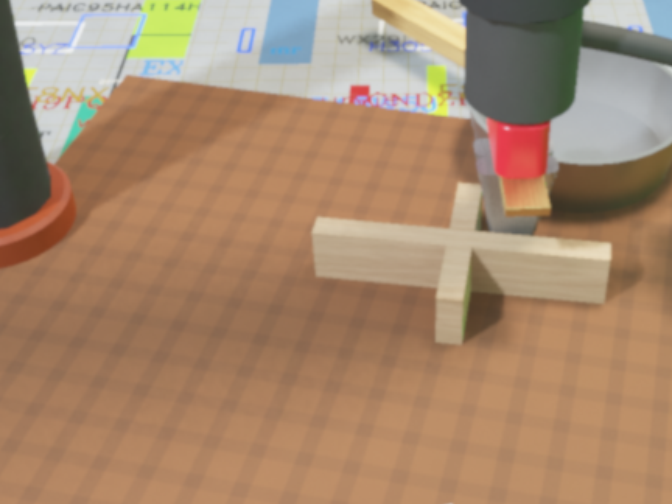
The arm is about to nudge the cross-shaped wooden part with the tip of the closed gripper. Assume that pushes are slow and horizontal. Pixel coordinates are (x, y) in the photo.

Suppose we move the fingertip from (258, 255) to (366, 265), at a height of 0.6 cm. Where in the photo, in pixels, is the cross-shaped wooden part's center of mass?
(460, 260)

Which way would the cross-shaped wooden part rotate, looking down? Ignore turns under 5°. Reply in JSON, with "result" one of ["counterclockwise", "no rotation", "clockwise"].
{"result": "no rotation"}
